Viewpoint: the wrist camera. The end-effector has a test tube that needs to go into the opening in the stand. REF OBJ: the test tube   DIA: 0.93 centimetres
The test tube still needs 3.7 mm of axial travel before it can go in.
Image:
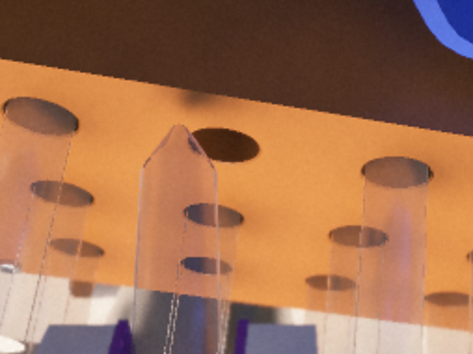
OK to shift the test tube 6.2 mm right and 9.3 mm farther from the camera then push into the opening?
No. Swing the test tube's rear end 6° left and 20° farther from the camera, pivoting on its leading end. Then make that move, and slide it straight in.
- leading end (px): [179, 131]
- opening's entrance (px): [223, 147]
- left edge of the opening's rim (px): [187, 141]
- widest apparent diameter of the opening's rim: 72 px
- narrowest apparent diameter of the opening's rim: 34 px
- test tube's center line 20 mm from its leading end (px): [177, 249]
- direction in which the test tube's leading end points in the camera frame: [-0.10, -0.75, 0.65]
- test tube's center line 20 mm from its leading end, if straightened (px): [154, 276]
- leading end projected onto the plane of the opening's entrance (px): [183, 106]
